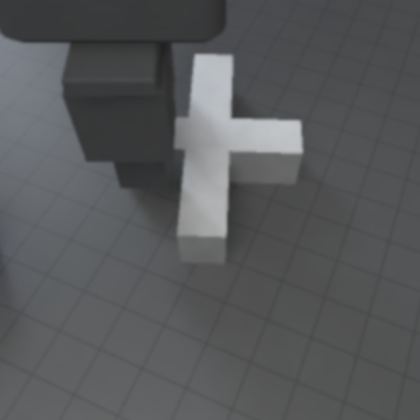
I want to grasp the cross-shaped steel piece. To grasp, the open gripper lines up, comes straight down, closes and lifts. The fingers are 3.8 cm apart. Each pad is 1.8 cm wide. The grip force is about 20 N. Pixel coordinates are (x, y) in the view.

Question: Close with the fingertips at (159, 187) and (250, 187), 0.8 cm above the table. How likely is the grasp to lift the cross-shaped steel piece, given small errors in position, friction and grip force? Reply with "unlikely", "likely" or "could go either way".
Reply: could go either way
